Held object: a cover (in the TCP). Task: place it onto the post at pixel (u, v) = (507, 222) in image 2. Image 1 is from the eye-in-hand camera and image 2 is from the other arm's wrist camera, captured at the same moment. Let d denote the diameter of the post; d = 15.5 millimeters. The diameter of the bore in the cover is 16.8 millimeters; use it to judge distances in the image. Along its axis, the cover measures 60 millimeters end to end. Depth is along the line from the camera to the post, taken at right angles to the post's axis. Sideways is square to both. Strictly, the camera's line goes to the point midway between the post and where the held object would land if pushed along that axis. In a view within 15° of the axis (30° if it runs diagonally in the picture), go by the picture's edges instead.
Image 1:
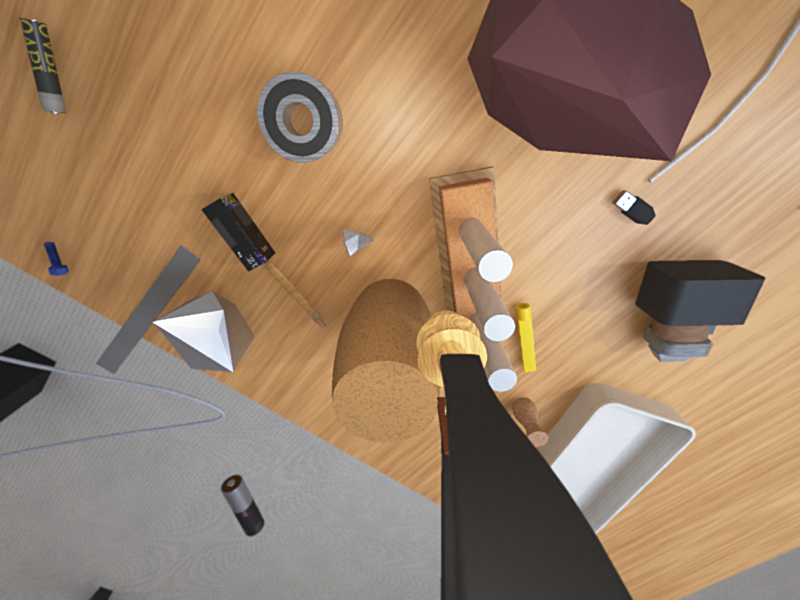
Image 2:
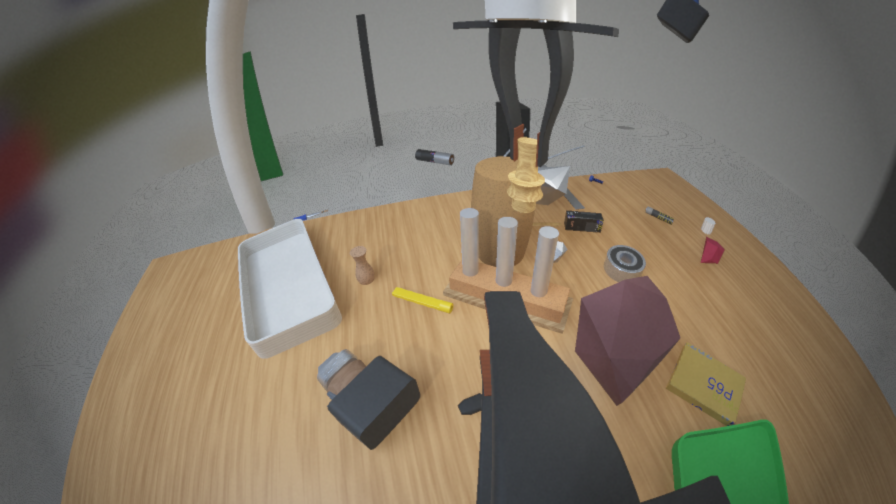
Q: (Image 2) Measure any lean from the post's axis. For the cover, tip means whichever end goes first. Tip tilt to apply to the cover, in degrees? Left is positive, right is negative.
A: -2°
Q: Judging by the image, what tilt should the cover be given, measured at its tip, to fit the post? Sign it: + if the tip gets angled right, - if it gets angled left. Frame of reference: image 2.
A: 2°
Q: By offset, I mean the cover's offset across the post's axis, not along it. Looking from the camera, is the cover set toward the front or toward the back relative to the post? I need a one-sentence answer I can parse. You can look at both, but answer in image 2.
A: It is set toward the back.
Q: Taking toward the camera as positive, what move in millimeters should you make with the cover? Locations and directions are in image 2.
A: 25.0 mm
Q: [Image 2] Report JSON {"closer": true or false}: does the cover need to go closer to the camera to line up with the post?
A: {"closer": true}
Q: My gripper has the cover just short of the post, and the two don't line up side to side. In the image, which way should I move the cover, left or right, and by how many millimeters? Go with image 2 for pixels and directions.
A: Left, 12.0 mm
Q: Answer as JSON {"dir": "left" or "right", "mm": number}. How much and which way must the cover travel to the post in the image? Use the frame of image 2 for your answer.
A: {"dir": "left", "mm": 12.0}
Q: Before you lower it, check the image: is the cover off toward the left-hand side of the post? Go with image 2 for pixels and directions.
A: No
